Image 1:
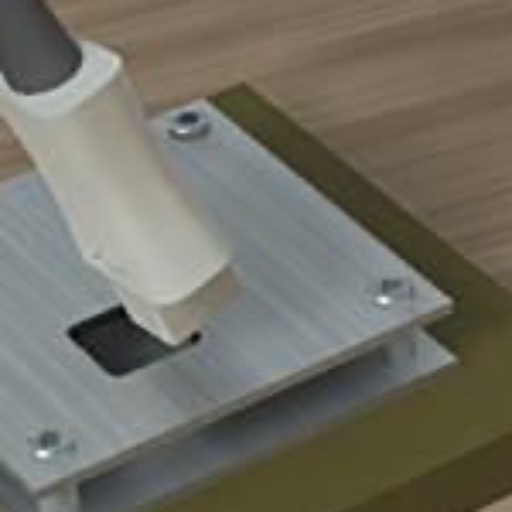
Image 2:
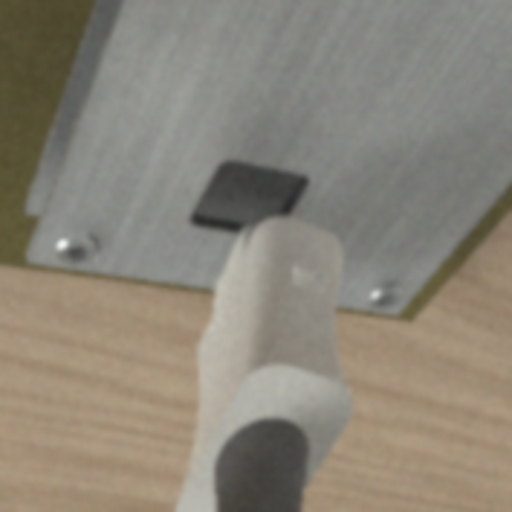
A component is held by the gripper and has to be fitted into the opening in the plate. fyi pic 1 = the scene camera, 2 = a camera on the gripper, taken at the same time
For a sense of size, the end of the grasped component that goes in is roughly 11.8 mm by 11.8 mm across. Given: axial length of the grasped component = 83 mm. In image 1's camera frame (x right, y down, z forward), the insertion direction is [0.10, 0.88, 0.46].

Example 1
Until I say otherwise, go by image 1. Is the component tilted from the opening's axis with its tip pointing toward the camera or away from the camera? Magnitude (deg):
toward, 5°
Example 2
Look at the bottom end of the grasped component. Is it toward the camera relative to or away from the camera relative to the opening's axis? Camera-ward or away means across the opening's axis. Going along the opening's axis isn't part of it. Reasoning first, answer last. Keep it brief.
Image 1: tip at (190, 307), opening at (133, 334)
Image 2: tip at (269, 269), opening at (249, 201)
Let g be the gap along the axis, d the offset away from image 1's camera, and s the offset to the right in image 1
s ≈ 7.5 mm
In image 1 it looks 2.4 mm out along the axis: 0.81 g + 0.58 d - 0.01 s = 2.4
In image 2 it looks 9.7 mm out along the axis: 0.76 g - 0.36 d + 0.55 s = 9.7
Solving: g = 5.6 mm, d = -3.6 mm
So: toward
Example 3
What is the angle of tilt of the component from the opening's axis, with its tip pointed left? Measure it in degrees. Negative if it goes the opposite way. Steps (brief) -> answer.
Tip at (190, 307)
30 mm back along its center line: (76, 120)
If it were straight, that would be at (165, 105)
The difference has a component of 89.9 px left
At about 8.24 px/mm, that's 89.9 / 8.24 = 10.9 mm
Its tail end leans asin(10.9 / 30) = 21° that way, so its tip points right
So: -21
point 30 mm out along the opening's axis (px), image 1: (106, 135)
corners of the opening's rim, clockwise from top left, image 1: (68, 330), (149, 294), (198, 339), (116, 375)
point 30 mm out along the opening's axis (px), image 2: (284, 391)
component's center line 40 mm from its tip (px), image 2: (260, 475)
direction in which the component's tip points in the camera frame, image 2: [-0.01, -0.60, 0.80]
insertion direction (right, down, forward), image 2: [-0.17, -0.82, 0.54]
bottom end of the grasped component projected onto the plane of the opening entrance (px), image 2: (263, 238)
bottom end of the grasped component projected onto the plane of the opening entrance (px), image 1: (194, 344)
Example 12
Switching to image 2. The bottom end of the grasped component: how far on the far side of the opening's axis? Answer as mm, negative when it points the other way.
8.3
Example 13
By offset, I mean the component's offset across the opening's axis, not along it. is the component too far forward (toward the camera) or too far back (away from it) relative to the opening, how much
too far back, 8.3 mm
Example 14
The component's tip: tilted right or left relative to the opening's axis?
right
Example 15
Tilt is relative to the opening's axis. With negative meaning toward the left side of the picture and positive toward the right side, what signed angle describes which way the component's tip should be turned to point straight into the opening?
-7°
